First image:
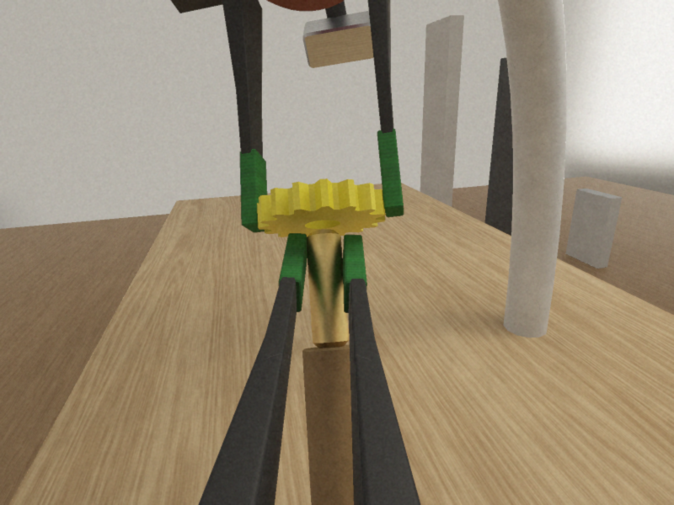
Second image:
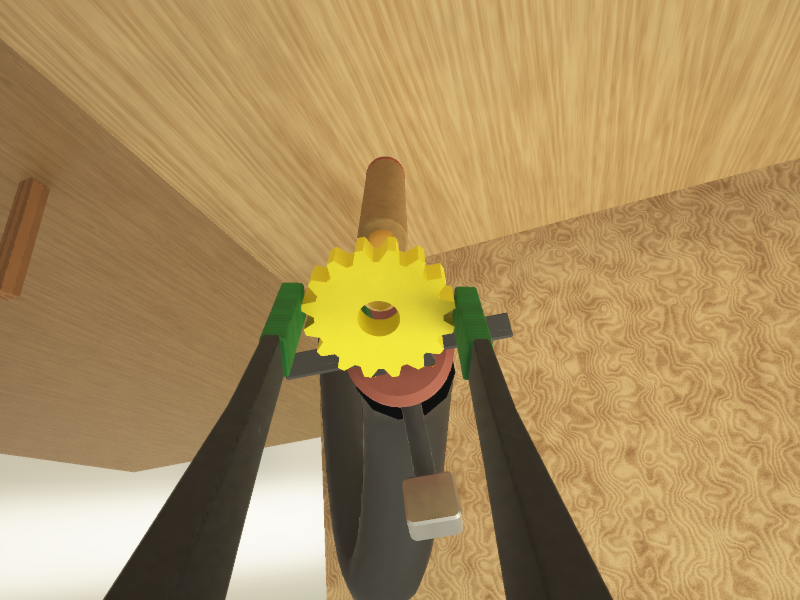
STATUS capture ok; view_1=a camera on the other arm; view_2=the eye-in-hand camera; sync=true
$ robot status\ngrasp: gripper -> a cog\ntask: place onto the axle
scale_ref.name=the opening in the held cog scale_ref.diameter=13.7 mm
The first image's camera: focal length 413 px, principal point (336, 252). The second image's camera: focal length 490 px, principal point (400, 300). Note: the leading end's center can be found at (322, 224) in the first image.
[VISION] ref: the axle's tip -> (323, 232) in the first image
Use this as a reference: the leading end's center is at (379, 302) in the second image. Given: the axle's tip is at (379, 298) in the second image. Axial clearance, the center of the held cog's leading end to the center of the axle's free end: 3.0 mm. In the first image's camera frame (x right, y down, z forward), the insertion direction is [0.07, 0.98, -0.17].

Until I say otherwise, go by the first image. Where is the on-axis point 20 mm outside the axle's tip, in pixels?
(319, 182)
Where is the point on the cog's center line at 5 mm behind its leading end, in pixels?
(321, 212)
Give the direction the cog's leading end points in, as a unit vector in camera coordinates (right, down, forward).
[0.08, 0.98, -0.17]
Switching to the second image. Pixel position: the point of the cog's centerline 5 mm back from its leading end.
(379, 311)
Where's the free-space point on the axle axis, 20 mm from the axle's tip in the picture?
(378, 333)
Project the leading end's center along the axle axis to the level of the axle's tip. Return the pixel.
(379, 298)
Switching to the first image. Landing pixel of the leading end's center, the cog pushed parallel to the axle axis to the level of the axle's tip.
(323, 232)
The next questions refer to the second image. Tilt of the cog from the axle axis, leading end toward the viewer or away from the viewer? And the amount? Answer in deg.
0 deg
